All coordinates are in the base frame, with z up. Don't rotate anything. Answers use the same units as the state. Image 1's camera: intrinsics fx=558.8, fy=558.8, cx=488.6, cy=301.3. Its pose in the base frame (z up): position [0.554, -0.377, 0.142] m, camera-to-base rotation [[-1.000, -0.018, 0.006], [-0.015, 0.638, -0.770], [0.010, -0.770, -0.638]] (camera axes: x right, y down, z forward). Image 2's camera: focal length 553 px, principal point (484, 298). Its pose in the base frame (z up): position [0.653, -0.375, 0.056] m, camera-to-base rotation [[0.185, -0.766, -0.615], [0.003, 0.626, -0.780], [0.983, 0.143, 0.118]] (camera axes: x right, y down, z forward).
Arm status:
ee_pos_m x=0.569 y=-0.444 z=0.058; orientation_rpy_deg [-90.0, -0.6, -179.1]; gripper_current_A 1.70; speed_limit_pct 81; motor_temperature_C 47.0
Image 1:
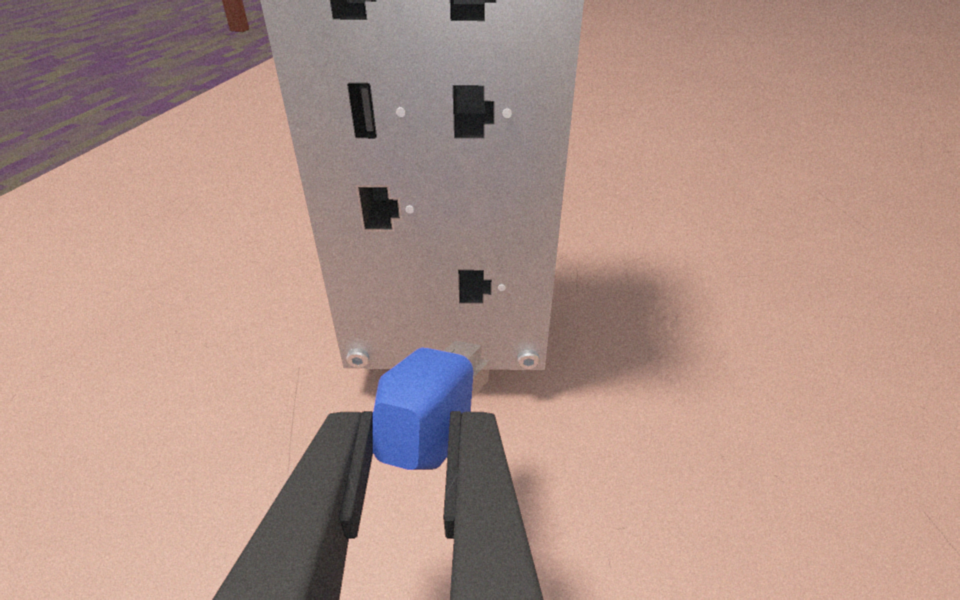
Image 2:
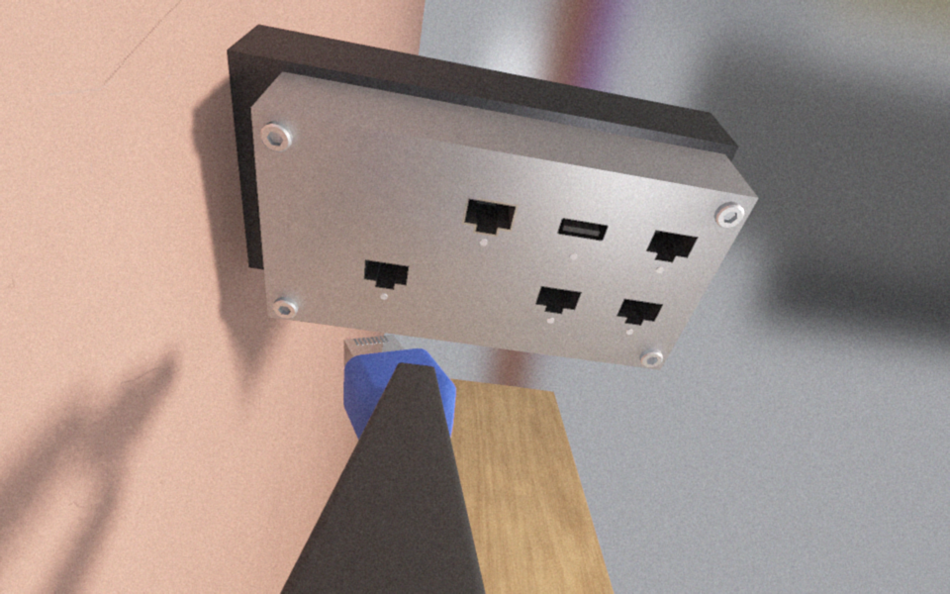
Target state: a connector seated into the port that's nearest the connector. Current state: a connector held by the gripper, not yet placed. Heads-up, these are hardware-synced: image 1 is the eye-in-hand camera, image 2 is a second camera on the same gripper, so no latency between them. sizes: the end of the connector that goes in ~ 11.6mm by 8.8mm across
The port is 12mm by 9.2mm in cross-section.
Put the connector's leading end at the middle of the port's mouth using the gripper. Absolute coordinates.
x=0.569 y=-0.474 z=0.058
